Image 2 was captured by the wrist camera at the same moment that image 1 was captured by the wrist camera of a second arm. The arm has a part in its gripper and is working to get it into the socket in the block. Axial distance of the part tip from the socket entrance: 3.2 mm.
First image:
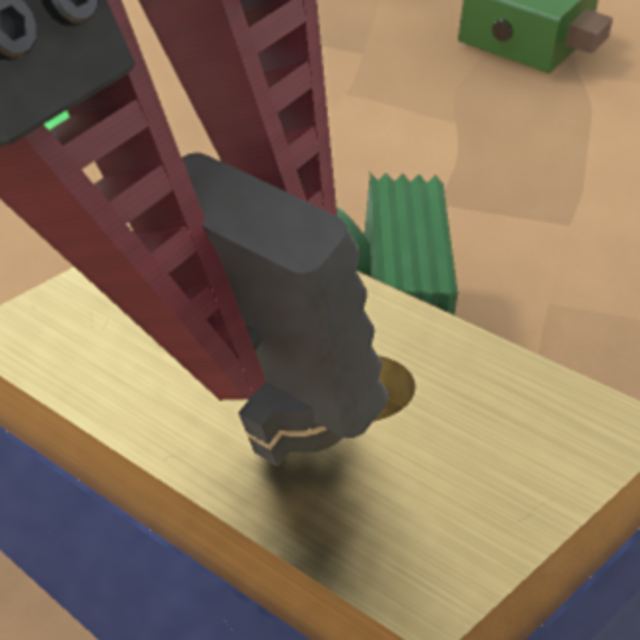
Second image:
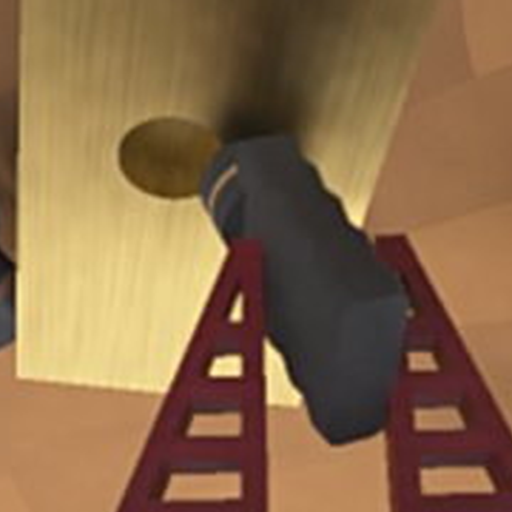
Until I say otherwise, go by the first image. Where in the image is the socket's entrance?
(358, 387)
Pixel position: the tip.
(308, 408)
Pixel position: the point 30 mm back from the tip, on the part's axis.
(264, 265)
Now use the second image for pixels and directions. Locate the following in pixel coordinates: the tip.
(245, 179)
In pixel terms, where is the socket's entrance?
(171, 160)
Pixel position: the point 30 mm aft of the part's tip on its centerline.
(332, 319)
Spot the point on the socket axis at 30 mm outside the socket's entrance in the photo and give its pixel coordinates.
(153, 326)
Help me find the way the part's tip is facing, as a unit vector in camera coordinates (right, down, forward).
[-0.35, -0.53, 0.77]
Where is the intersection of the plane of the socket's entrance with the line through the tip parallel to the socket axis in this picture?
(245, 164)
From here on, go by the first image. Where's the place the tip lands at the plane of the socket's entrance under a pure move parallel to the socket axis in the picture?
(310, 428)
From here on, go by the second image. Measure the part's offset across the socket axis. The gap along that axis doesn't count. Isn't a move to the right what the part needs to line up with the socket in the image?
No
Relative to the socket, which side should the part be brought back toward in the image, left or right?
Left
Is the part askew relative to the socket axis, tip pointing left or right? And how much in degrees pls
left, 19°
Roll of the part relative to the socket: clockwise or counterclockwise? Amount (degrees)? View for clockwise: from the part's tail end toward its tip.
counterclockwise, 6°
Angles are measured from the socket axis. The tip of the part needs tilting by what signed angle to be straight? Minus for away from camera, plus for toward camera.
+9°
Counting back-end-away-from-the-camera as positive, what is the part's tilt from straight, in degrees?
-9 degrees
